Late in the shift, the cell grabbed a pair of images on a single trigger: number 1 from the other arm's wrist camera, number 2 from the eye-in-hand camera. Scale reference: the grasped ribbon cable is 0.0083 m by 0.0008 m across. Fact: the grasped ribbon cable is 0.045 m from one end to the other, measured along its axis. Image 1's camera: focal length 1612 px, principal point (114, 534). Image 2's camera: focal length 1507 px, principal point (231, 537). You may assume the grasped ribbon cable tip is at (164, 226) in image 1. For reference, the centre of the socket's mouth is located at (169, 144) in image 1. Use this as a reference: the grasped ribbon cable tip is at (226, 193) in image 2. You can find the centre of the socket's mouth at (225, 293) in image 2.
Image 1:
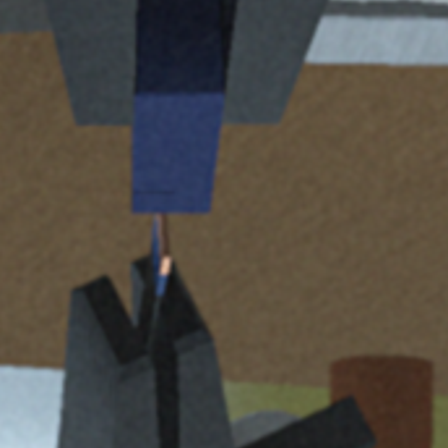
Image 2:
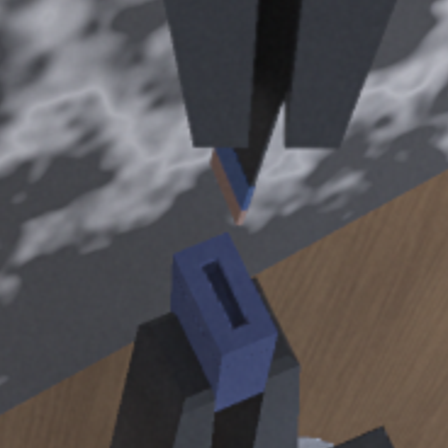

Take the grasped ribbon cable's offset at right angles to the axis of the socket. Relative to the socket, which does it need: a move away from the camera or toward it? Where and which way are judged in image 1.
toward
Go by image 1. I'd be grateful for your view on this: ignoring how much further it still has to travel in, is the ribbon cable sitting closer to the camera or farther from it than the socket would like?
farther
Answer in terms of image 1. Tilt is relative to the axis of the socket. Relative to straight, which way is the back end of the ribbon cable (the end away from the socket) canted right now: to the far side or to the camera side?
Camera side
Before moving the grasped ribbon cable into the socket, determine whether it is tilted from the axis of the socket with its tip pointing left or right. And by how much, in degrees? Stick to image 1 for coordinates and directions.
Right, 4°
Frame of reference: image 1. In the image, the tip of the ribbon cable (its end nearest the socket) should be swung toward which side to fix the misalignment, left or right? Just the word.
left
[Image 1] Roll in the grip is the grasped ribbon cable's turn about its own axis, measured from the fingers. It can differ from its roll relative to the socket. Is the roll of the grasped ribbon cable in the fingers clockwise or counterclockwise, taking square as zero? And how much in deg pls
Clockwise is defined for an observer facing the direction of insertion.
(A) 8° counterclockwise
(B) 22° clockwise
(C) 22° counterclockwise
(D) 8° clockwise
C
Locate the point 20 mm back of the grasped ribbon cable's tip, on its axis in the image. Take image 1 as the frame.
(150, 298)
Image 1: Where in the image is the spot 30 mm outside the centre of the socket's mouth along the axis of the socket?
(162, 261)
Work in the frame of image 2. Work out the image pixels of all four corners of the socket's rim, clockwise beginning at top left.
(202, 264), (216, 259), (247, 321), (233, 327)
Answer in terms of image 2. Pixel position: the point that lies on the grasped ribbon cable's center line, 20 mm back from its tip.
(251, 108)
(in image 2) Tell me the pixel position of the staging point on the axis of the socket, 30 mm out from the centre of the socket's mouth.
(238, 189)
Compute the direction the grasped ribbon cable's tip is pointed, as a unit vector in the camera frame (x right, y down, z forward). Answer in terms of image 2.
[-0.13, 0.21, 0.97]
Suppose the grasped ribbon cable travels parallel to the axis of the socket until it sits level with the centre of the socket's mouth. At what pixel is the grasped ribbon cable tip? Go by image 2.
(216, 278)
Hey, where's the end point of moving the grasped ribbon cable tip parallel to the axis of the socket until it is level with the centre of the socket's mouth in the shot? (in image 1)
(171, 123)
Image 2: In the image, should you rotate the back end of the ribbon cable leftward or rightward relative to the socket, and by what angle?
Leftward, 5°
